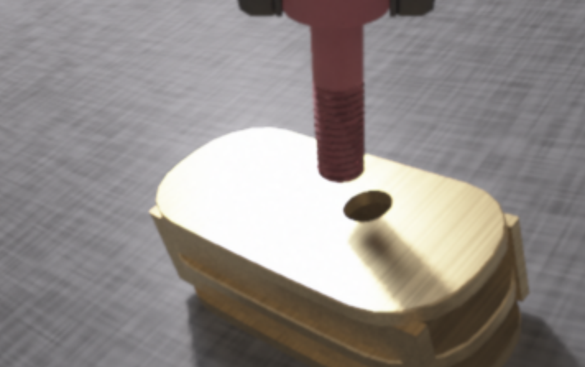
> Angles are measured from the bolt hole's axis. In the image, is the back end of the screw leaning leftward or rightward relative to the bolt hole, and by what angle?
Rightward, 12°
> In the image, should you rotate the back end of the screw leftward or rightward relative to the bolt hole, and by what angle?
Leftward, 12°
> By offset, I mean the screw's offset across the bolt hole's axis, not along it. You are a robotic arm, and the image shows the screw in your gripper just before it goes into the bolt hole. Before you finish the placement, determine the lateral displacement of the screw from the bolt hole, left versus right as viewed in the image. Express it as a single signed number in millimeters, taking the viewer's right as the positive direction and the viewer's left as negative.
-3 mm
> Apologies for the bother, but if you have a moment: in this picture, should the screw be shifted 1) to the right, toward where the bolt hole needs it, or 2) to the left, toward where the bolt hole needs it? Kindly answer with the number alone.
1
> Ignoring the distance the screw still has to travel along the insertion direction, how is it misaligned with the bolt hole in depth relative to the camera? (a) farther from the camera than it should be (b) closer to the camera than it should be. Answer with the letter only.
a
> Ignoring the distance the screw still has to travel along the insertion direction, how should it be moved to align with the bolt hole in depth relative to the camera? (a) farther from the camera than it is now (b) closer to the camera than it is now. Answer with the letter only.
b
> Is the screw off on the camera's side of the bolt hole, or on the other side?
the other side
